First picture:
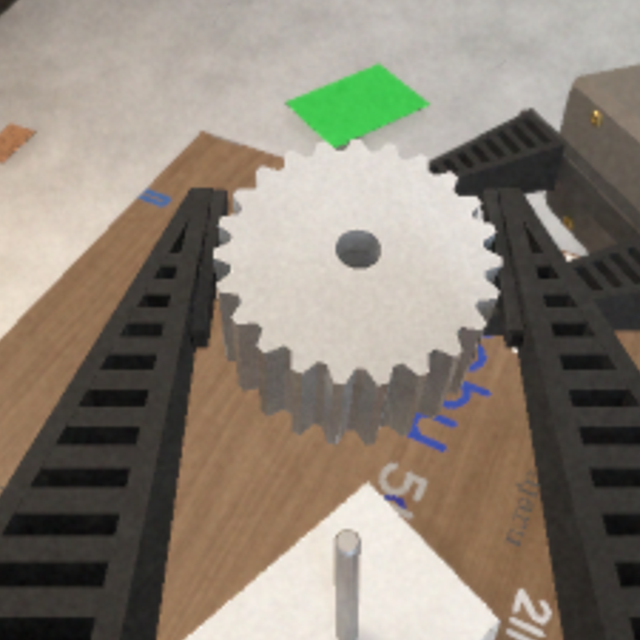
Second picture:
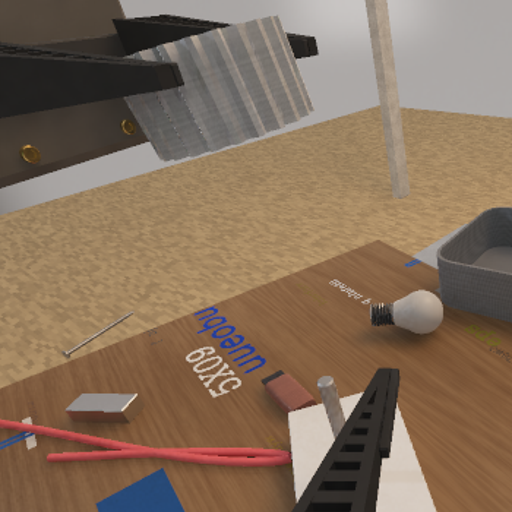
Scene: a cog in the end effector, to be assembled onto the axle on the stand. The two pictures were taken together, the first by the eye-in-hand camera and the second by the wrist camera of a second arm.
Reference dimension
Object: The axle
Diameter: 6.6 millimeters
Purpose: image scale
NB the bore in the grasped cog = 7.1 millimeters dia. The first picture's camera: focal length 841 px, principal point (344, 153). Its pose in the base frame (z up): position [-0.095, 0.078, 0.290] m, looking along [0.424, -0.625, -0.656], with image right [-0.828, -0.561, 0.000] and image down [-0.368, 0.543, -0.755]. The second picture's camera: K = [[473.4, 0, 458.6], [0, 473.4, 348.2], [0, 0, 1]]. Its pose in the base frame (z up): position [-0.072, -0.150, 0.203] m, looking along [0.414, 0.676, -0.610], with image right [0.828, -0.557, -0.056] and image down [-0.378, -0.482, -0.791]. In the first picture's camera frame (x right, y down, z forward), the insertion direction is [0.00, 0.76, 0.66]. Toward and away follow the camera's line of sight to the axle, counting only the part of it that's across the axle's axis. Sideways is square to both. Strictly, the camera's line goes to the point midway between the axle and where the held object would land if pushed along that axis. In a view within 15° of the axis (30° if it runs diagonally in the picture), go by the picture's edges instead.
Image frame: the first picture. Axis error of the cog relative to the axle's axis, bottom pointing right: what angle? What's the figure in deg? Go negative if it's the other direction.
-3

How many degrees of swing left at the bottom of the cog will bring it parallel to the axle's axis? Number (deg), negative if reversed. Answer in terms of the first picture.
-3

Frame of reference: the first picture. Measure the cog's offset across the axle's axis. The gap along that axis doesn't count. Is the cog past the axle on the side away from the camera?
No

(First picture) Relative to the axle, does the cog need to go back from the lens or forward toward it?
Back from the lens, 3 mm.

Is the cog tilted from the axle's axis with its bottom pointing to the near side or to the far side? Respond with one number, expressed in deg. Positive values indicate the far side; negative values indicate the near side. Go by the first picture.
+10

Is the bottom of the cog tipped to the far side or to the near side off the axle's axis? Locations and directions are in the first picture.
Far side
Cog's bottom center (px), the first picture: (349, 319)
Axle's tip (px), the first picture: (347, 540)
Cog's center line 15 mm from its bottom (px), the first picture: (355, 274)
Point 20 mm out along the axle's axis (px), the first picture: (347, 501)
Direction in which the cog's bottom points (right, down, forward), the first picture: [-0.06, 0.63, 0.77]
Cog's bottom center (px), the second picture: (239, 132)
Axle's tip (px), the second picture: (324, 380)
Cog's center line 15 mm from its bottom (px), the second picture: (211, 72)
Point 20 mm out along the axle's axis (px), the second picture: (312, 339)
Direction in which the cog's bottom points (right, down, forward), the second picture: [0.23, 0.78, 0.59]
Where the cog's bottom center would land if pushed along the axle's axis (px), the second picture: (317, 378)
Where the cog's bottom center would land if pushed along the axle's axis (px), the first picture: (348, 555)

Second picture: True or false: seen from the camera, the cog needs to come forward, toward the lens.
True

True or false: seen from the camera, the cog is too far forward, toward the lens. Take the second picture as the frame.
False
